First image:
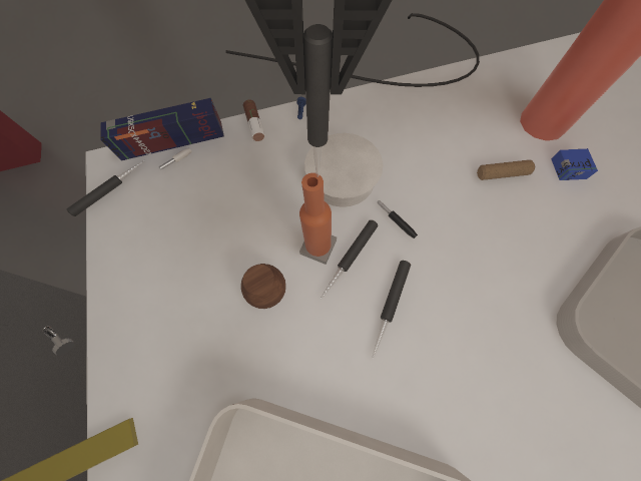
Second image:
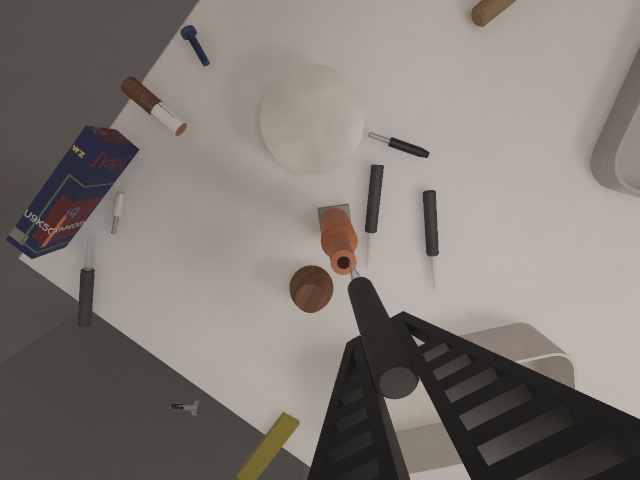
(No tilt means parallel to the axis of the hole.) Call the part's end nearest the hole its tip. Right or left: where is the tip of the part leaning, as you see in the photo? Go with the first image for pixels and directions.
left
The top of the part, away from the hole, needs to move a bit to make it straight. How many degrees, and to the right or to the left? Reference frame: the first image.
2° to the left
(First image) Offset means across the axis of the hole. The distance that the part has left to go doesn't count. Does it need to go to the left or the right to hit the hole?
left
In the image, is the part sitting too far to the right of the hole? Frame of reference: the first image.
Yes
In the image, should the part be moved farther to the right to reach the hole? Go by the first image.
No
